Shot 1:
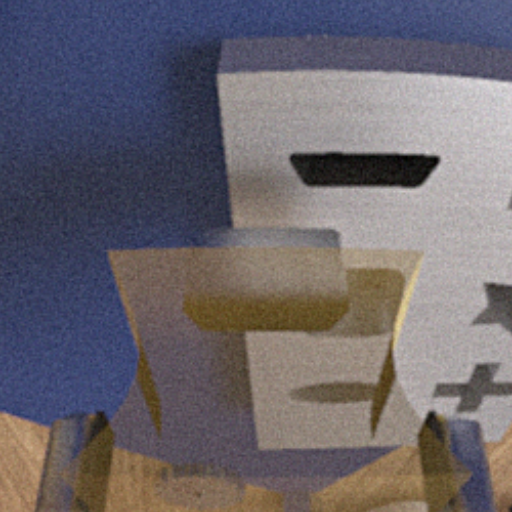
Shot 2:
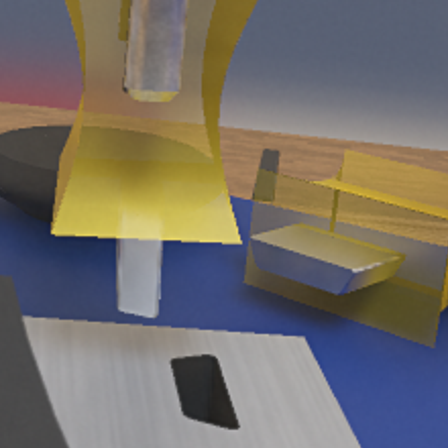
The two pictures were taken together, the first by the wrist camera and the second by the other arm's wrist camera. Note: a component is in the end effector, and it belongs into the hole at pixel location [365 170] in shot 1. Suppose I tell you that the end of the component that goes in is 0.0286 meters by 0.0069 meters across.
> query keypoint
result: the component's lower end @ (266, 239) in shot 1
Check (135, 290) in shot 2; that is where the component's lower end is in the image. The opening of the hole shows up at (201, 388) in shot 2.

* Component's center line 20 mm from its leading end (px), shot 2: (141, 181)
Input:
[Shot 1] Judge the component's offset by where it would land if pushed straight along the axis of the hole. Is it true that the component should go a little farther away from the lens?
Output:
No
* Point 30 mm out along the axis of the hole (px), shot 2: (221, 213)
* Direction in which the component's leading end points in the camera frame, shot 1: [0.00, -0.85, 0.52]
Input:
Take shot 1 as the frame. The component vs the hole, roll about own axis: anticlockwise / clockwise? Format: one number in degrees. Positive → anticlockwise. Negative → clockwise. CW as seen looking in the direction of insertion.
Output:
-2
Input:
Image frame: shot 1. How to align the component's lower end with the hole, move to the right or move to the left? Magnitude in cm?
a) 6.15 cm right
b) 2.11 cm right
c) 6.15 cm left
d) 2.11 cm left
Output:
b
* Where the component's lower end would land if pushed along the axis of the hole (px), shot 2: (130, 338)
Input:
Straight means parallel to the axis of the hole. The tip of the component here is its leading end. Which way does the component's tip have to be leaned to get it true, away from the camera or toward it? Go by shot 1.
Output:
Away
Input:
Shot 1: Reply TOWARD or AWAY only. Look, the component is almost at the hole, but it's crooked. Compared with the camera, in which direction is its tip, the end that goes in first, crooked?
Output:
TOWARD
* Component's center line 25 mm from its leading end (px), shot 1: (266, 340)
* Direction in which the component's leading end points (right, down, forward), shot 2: [-0.02, 0.97, 0.26]
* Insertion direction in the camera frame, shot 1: [0.00, -0.83, 0.55]
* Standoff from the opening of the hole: 0.91 cm
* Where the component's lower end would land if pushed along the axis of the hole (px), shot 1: (266, 211)
